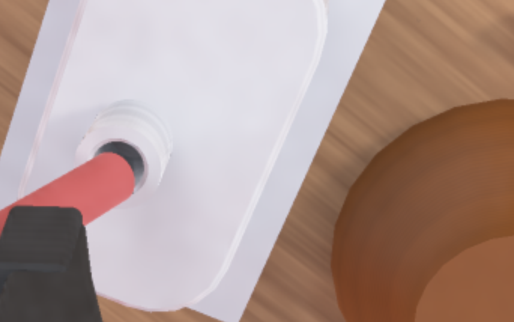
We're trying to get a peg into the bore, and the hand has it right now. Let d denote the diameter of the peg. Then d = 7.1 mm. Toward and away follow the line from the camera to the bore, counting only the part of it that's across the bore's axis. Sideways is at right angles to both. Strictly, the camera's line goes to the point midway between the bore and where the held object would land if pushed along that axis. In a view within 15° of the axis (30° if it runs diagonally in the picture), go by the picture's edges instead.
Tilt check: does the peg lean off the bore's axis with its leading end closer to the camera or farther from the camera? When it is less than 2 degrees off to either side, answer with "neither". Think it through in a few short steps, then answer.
Leading end at (112, 177)
10 mm back along its center line: (71, 201)
If it were straight, that would be at (98, 204)
The difference has a component of 12.1 px farther from the camera
At about 7.06 px/mm, that's 12.1 / 7.06 = 1.7 mm
Its tail end leans asin(1.7 / 10) = 10° that way, so its leading end points closer to the camera
Final answer: closer

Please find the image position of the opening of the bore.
(117, 168)

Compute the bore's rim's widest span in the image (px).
53

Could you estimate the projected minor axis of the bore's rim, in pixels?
49

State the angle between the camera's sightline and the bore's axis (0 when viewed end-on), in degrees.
23

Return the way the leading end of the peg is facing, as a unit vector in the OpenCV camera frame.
[0.50, -0.40, 0.77]

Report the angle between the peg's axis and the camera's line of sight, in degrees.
38

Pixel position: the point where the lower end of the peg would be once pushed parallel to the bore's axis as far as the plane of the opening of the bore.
(117, 167)
